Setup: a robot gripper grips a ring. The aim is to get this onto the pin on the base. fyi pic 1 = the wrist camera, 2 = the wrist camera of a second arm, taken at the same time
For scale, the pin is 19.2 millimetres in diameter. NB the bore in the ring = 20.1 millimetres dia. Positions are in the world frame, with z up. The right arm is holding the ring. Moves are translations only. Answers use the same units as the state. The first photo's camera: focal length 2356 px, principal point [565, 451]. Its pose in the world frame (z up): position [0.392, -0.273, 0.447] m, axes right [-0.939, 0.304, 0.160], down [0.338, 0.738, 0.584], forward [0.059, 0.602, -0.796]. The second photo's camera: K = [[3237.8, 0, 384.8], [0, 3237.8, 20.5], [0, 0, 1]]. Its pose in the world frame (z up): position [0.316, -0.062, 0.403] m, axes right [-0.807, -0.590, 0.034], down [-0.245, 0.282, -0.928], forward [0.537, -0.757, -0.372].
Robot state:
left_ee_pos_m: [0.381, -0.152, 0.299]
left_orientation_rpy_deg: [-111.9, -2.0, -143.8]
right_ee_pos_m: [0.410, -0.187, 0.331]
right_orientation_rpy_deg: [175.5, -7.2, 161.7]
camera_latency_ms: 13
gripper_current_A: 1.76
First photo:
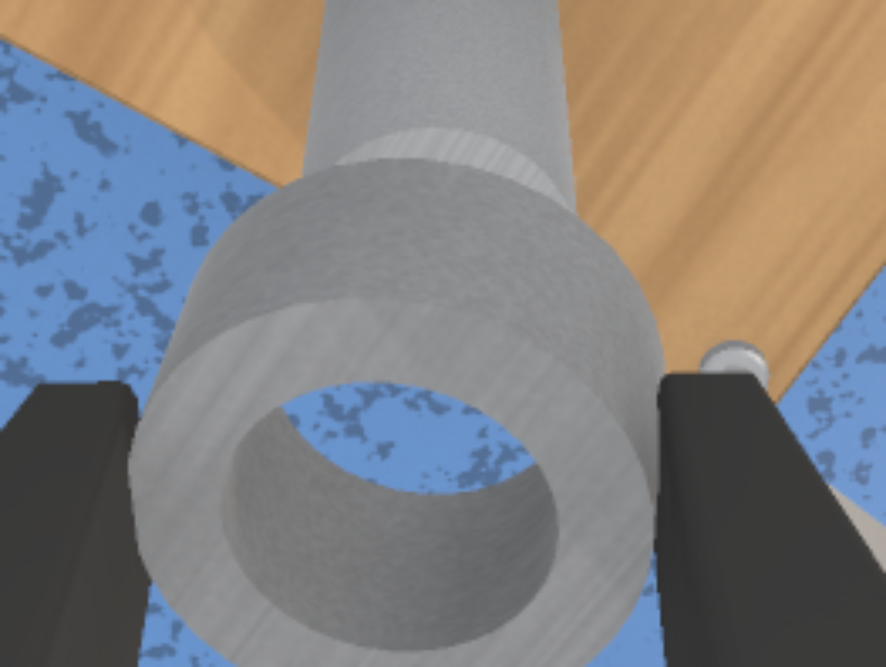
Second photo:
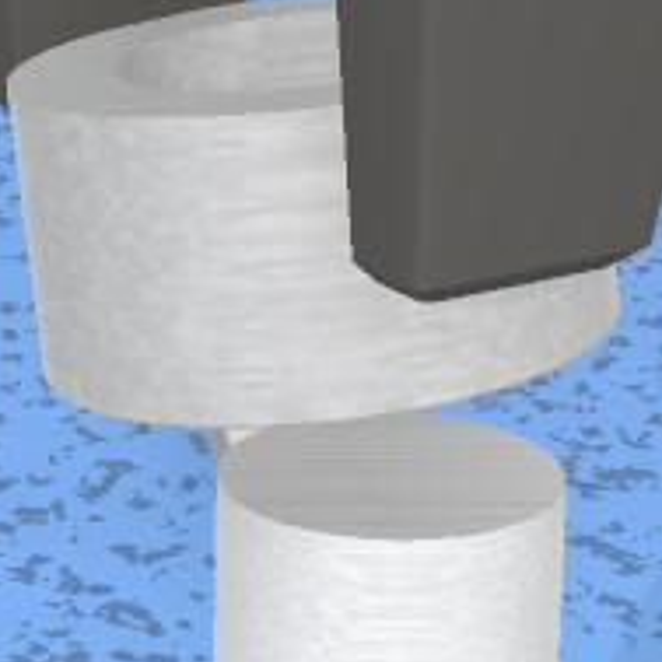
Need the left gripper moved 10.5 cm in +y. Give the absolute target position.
[0.381, -0.047, 0.299]
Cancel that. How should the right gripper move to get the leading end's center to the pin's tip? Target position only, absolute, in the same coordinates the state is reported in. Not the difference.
[0.407, -0.189, 0.323]
